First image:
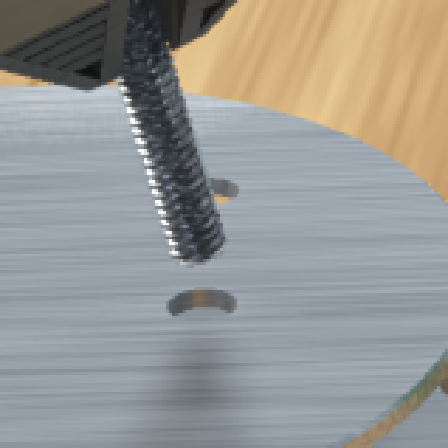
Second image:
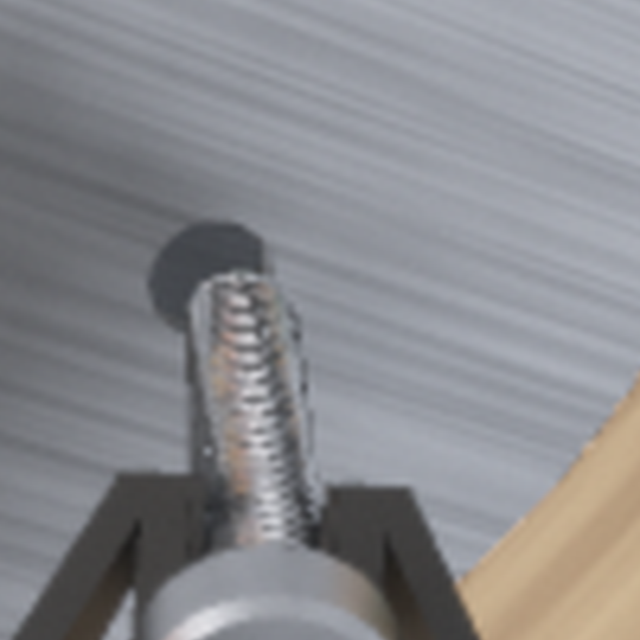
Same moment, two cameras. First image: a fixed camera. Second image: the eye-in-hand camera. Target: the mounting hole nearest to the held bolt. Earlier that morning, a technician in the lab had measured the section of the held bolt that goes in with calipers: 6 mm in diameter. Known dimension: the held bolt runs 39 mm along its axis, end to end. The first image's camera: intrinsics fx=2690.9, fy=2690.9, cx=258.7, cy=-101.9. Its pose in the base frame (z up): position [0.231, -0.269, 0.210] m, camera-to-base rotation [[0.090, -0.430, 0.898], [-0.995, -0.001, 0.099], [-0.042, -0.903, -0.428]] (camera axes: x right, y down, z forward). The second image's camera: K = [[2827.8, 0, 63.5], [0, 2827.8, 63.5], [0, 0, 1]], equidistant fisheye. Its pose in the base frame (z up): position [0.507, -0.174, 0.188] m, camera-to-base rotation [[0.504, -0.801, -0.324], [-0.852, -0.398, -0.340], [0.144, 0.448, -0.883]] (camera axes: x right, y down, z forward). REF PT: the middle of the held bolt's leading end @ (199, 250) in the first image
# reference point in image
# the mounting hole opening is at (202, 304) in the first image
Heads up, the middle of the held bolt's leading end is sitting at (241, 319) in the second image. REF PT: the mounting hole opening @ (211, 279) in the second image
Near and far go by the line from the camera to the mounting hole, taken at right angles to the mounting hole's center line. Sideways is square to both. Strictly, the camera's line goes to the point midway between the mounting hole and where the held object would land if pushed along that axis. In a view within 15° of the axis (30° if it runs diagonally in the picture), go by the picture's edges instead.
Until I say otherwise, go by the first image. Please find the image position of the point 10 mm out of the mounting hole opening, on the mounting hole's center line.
(197, 213)

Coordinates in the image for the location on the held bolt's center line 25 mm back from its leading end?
(132, 28)

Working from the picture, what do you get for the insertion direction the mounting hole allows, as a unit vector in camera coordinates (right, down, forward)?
[0.04, 0.95, 0.32]

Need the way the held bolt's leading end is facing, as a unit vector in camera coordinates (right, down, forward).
[0.25, 0.89, 0.37]

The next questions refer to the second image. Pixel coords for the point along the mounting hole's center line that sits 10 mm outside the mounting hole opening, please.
(258, 360)

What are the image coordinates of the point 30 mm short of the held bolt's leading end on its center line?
(263, 607)

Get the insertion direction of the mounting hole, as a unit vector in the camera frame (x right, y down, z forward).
[-0.19, -0.35, 0.92]

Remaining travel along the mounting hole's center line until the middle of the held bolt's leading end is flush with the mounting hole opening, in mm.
6 mm

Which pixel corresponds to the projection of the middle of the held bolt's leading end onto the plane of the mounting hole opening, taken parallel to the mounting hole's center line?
(214, 274)

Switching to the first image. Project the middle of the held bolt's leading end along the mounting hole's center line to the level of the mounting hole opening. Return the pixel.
(202, 303)

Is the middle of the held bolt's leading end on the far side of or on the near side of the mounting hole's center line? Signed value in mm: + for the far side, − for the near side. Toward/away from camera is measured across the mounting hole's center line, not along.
0

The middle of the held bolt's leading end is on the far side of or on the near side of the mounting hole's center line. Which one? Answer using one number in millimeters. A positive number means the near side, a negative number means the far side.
0

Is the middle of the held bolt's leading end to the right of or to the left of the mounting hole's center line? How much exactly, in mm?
0 mm

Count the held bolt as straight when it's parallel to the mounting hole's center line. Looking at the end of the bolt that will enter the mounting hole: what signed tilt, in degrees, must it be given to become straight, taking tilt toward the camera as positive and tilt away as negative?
3°

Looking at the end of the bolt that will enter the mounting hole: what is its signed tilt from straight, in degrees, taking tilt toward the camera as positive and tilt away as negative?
-3°
